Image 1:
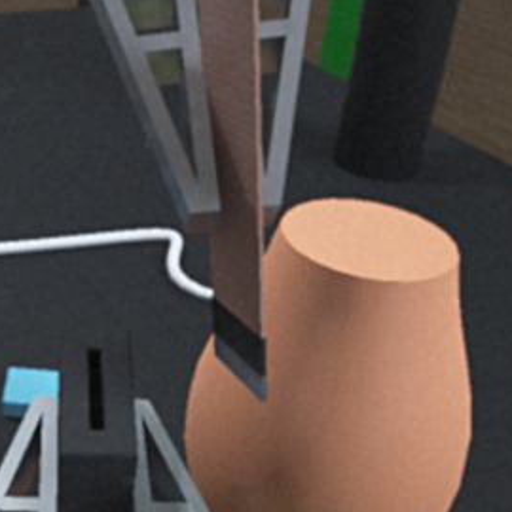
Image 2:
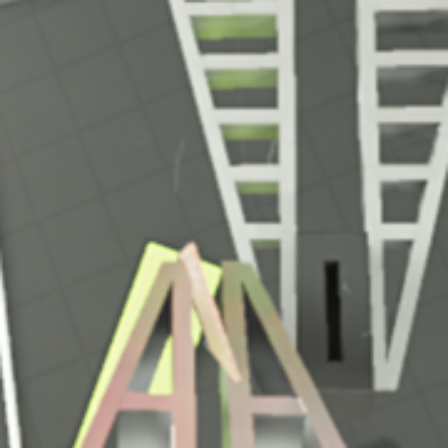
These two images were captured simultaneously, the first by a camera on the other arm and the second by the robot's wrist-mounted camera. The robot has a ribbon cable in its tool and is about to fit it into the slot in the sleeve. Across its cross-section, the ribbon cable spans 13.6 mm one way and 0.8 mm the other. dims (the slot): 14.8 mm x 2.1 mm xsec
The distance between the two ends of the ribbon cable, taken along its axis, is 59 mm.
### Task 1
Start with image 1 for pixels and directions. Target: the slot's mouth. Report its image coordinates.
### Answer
[96, 387]
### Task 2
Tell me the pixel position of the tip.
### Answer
[239, 376]
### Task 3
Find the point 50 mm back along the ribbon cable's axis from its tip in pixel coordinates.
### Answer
[227, 22]
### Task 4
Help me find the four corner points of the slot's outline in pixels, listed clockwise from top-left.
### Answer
[88, 349], [102, 349], [104, 429], [89, 428]
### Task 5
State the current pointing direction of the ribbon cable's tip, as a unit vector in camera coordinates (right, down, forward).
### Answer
[0.13, 0.90, 0.42]
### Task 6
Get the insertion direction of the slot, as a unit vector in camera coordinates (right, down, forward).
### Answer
[0.01, 0.76, 0.65]
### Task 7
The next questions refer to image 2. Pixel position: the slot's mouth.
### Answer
[333, 308]
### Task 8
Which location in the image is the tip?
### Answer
[193, 300]
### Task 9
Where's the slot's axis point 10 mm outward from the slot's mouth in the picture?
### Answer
[334, 290]
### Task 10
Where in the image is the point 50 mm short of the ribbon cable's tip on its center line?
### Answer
[209, 309]
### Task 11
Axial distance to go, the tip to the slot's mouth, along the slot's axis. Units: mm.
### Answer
3.4 mm
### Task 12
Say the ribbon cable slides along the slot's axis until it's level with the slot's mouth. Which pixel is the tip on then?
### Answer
[196, 306]
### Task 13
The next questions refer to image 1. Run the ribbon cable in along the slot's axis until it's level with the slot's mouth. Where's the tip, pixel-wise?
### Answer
[235, 392]
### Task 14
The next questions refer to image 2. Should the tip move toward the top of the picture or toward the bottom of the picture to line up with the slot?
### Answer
Down
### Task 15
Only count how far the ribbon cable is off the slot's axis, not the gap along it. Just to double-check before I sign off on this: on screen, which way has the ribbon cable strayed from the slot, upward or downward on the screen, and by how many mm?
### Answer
Upward, 1.2 mm
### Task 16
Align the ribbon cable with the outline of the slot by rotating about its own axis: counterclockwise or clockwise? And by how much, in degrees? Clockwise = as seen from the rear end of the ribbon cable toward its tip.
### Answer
Clockwise, 20 degrees
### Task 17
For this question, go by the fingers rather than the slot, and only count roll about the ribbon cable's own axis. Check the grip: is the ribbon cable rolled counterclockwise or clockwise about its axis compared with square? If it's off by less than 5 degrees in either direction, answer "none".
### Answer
Counterclockwise
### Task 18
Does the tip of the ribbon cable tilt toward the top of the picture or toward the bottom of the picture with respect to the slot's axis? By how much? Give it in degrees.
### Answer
Up, 16 degrees
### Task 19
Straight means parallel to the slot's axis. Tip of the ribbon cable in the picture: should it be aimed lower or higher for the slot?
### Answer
lower
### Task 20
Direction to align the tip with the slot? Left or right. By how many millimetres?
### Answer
Right, 20.1 mm
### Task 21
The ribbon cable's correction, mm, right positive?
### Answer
20.1 mm
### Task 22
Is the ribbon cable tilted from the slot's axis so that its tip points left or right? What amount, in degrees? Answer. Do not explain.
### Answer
Left, 7 degrees
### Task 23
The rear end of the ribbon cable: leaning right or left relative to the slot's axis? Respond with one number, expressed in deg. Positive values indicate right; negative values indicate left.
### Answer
7
